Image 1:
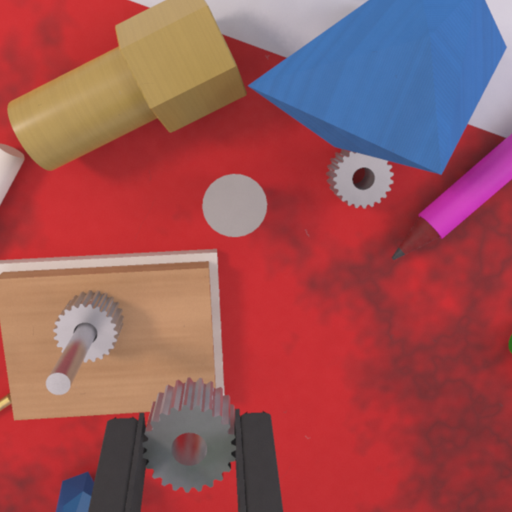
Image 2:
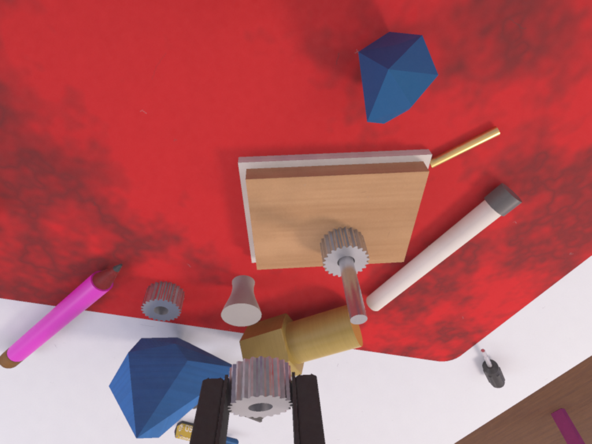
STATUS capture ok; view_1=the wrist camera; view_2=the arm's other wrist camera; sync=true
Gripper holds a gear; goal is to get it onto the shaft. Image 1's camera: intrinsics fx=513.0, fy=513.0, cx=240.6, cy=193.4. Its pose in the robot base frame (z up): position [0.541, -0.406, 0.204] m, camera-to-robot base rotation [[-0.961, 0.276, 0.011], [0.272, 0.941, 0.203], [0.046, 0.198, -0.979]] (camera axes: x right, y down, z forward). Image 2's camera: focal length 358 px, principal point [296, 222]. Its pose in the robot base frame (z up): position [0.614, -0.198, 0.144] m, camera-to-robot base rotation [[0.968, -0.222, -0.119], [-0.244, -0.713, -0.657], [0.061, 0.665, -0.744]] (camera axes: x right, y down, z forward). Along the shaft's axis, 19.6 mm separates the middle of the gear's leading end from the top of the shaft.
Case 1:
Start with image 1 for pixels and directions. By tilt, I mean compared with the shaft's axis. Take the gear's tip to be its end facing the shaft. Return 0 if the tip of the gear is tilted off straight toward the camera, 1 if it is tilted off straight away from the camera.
1
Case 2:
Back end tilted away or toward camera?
toward
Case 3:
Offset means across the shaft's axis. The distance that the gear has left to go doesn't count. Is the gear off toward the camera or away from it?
toward
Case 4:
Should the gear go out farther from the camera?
Yes
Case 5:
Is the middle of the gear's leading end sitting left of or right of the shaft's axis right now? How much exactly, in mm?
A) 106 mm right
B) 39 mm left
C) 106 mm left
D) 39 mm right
D
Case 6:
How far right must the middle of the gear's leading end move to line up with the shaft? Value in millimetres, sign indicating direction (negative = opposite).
-39
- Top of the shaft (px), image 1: [58, 383]
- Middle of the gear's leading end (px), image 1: [192, 417]
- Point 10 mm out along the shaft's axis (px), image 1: [47, 403]
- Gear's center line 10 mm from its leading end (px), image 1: [190, 440]
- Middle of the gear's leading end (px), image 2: [260, 369]
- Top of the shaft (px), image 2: [358, 319]
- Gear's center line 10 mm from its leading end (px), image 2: [260, 397]
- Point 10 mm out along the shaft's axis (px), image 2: [363, 340]
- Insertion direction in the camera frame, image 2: [-0.06, -0.66, 0.74]
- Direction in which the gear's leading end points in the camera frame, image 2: [-0.08, -0.71, 0.70]
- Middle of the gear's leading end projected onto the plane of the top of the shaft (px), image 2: [260, 324]
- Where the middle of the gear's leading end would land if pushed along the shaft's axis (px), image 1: [195, 377]
